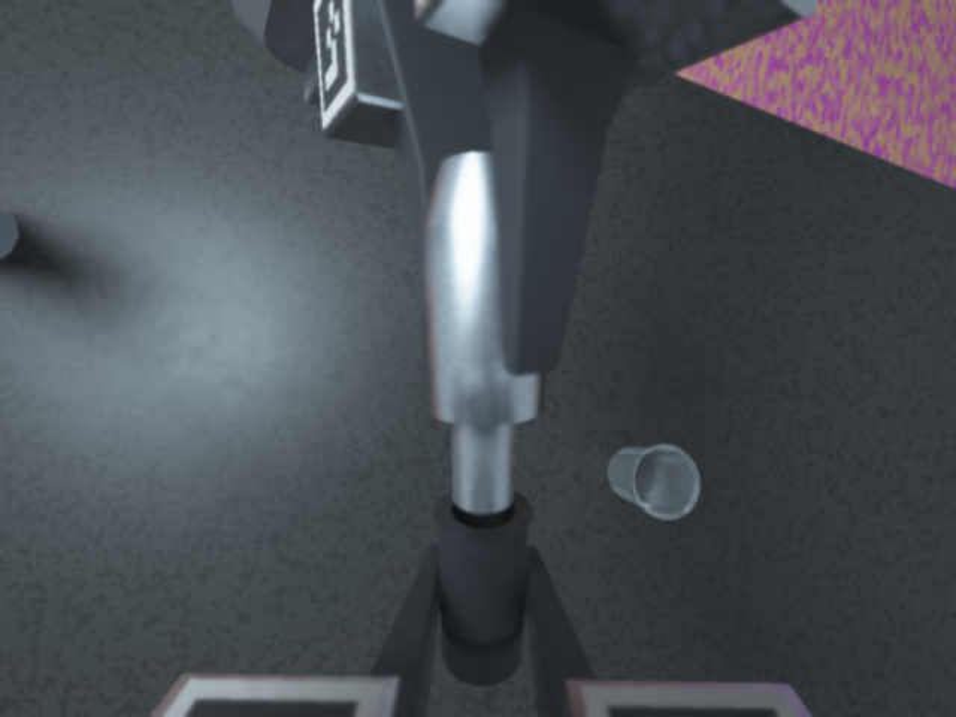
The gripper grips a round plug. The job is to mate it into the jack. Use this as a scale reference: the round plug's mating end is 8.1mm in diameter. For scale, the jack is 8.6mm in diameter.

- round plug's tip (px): (482, 503)
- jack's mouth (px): (483, 509)
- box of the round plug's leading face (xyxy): [461, 492, 503, 516]
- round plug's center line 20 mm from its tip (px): (483, 357)
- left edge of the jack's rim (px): (451, 509)
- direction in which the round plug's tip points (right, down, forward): [0.00, 0.98, 0.21]
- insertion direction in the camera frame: [0.00, 0.98, 0.22]
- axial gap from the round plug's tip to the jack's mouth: 1 mm
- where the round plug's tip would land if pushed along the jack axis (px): (482, 508)
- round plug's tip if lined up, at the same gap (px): (483, 504)
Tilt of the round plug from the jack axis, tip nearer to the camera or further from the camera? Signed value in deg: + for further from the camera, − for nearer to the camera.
0
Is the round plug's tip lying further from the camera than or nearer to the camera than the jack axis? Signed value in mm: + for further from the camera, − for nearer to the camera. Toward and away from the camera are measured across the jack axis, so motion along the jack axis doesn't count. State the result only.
0
